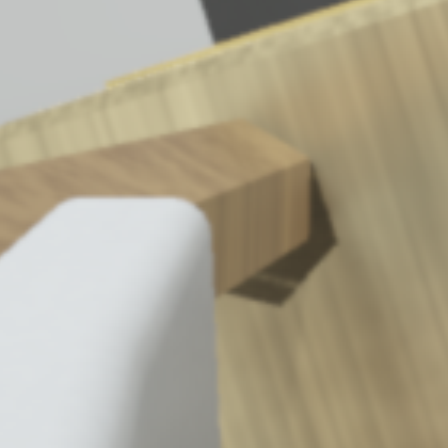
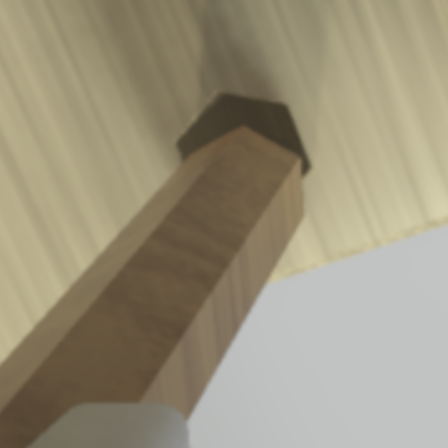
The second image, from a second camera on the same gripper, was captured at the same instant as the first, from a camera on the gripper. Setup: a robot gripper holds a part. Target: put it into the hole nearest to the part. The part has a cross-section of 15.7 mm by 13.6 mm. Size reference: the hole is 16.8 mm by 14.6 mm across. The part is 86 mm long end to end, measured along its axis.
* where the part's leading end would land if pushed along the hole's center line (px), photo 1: (248, 192)
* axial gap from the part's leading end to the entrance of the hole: 3 mm
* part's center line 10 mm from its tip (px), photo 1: (212, 209)
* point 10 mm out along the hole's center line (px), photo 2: (228, 175)
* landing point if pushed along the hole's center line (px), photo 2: (251, 180)
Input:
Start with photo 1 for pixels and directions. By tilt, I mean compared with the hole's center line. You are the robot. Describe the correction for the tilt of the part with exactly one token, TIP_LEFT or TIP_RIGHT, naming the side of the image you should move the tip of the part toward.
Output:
TIP_RIGHT
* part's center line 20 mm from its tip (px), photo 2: (196, 255)
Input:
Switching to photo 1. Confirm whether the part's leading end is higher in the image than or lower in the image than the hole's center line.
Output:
higher
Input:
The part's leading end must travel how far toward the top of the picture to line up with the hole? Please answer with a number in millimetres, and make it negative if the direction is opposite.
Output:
-3
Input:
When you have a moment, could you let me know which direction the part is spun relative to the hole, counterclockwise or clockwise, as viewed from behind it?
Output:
Clockwise
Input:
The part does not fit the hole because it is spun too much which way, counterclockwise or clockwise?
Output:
clockwise
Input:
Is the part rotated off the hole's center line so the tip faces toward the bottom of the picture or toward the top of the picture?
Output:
down
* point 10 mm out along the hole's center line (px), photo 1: (218, 250)
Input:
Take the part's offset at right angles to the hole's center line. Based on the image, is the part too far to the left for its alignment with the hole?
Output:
Yes
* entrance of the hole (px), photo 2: (243, 155)
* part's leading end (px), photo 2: (247, 185)
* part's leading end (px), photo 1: (239, 198)
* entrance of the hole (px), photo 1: (256, 225)
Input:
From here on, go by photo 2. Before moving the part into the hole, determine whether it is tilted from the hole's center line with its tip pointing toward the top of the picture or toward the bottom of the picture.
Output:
up
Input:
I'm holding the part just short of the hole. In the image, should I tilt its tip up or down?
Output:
Down
